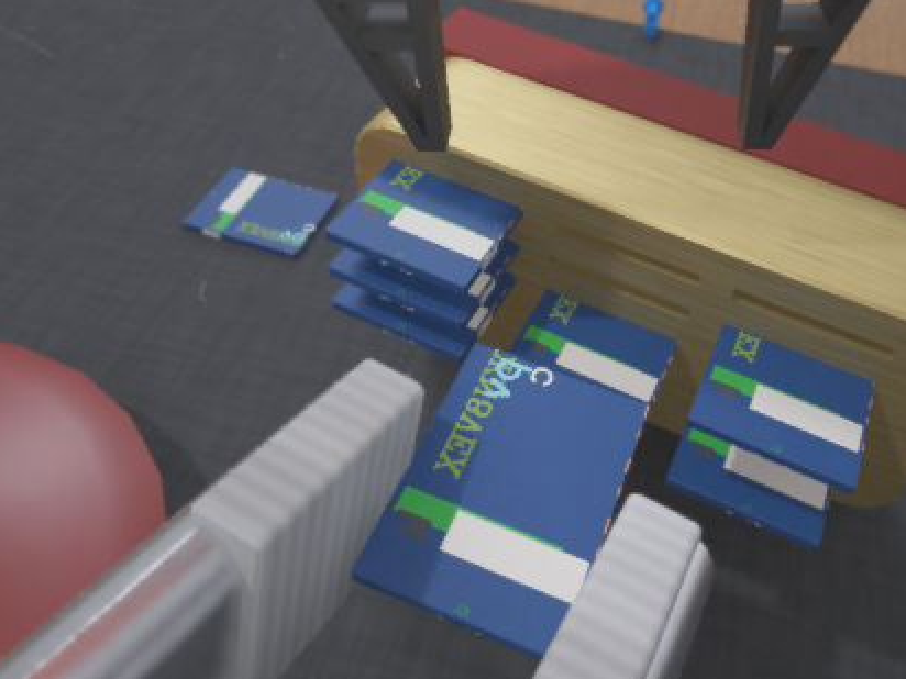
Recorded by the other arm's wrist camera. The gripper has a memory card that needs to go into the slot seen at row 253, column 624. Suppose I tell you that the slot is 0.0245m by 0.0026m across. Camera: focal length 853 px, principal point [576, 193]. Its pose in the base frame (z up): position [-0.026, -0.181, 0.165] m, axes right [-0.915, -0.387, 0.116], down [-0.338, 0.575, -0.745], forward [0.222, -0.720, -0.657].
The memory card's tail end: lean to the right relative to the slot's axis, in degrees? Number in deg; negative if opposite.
4
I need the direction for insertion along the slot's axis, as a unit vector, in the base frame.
[0.00, -1.00, 0.00]
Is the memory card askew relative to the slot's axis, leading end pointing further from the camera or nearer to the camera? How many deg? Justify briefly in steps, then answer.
Leading end at [560, 377]
30 mm back along its center line: [461, 601]
If it were straight, that would be at [445, 586]
The difference has a component of 6.6 px further from the camera
At about 3.72 px/mm, that's 6.6 / 3.72 = 1.8 mm
Its tail end leans asin(1.8 / 30) = 3° that way, so its leading end points nearer to the camera
Answer: Nearer, 3°
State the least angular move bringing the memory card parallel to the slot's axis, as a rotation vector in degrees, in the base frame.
[4, 0, -3]
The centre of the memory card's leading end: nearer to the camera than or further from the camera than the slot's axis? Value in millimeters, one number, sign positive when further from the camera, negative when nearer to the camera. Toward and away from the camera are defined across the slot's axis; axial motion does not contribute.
-3.2
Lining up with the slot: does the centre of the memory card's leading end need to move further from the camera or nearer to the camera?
Further
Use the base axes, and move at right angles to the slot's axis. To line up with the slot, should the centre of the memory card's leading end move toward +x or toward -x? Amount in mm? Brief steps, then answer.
Move to the right ≈ -0.5 mm, along [-0.98, 0.00, -0.20]
Move further from the camera ≈ 3.2 mm, along [0.20, 0.00, -0.98]
x: -0.5 × -0.98 + 3.2 × 0.2 = 1.1 mm
Answer: +x, 1.1 mm
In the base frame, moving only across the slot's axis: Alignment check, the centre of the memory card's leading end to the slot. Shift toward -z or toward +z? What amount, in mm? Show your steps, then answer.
Move to the right ≈ -0.5 mm, along [-0.98, 0.00, -0.20]
Move further from the camera ≈ 3.2 mm, along [0.20, 0.00, -0.98]
z: -0.5 × -0.2 + 3.2 × -0.98 = -3.0 mm
Answer: -z, 3.0 mm
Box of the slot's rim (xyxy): [553, 220, 700, 286]
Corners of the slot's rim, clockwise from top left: [554, 220], [700, 275], [697, 286], [553, 231]
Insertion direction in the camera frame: [0.39, -0.58, 0.72]
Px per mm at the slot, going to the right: 6.4
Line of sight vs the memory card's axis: 58°
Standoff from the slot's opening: 28.5 mm
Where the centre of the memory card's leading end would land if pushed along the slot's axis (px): [634, 241]
